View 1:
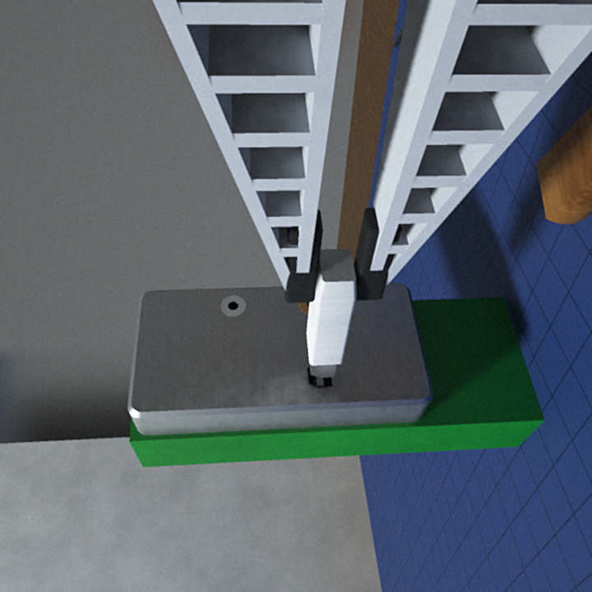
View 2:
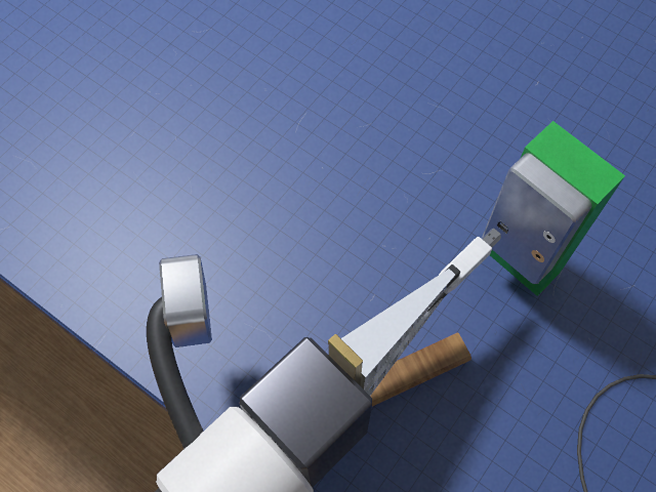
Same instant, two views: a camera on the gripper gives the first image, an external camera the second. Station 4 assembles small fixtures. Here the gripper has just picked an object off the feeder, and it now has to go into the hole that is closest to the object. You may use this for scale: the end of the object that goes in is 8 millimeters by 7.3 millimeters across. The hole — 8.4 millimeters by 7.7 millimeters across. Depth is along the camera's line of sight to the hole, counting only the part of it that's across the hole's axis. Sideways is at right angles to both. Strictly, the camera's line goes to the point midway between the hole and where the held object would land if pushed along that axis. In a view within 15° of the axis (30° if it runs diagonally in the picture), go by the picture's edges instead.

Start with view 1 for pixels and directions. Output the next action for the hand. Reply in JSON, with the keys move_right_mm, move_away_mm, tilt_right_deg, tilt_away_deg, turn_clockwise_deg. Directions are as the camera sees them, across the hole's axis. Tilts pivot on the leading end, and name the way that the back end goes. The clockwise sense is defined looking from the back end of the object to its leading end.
{"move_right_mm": -0.1, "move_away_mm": 0.1, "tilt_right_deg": 0, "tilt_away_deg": 0, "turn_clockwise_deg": 0}
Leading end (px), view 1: (321, 366)
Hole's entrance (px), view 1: (319, 375)
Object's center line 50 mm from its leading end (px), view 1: (336, 270)
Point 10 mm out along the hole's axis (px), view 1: (322, 360)
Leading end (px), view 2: (496, 233)
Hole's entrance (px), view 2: (503, 227)
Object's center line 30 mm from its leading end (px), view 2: (465, 263)
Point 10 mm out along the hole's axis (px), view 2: (492, 237)
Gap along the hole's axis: 6.4 mm
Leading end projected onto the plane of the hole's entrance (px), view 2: (502, 227)
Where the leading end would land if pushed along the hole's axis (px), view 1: (319, 375)
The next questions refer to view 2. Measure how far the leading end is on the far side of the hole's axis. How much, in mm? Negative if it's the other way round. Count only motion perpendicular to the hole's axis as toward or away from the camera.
0.1
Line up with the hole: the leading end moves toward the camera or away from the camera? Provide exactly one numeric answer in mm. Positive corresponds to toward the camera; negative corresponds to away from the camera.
0.1
